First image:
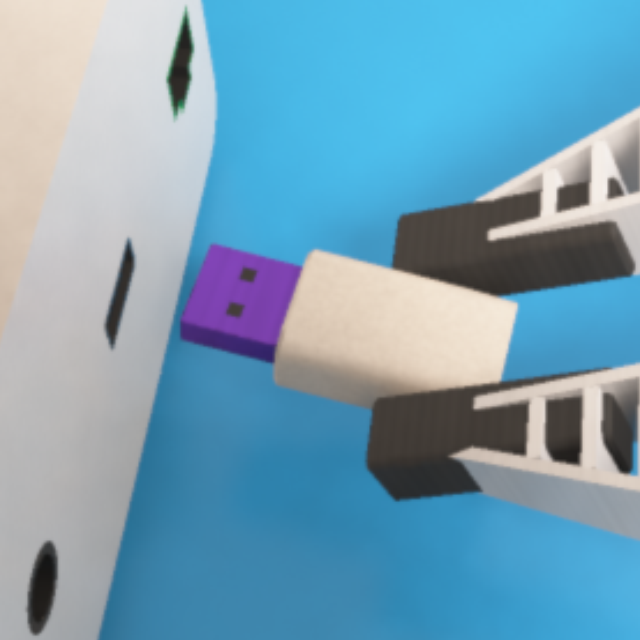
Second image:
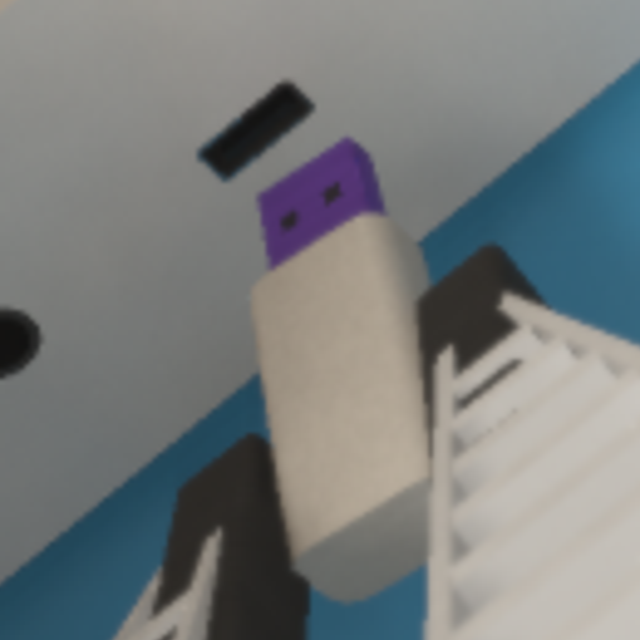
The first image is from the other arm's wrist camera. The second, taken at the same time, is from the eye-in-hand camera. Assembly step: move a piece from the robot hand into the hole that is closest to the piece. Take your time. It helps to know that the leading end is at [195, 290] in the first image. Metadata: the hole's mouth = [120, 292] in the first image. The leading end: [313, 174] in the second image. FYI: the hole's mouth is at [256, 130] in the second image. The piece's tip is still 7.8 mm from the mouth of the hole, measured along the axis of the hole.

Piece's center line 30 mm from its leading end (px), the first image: [436, 353]
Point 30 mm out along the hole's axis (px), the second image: [313, 335]
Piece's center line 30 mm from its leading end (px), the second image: [373, 445]
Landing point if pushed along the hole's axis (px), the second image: [298, 129]
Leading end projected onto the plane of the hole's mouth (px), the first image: [131, 285]
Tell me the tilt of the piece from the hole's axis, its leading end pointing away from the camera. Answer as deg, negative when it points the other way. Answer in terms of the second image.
-9
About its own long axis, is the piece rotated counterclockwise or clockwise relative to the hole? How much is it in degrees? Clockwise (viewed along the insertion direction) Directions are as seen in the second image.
Clockwise, 1 degree
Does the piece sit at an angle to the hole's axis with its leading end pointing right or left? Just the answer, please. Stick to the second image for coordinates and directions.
Right
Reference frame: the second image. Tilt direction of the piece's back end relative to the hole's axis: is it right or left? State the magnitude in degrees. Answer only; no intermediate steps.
Left, 4 degrees
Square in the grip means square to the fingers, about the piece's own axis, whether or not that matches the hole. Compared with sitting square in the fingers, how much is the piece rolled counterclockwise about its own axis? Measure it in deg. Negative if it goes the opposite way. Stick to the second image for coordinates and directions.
0
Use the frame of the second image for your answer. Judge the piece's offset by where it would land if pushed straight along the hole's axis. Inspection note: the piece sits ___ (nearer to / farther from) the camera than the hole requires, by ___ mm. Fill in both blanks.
Farther from, 1.7 mm
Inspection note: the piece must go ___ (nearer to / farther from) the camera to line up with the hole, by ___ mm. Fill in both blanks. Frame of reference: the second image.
Nearer to, 1.7 mm
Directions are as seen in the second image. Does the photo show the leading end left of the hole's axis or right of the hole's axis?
Right
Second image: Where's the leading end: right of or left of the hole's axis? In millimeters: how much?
Right, 4.5 mm
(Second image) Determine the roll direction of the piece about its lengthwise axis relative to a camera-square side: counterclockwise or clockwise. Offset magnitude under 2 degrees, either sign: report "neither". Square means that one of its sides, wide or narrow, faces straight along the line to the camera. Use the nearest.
Counterclockwise
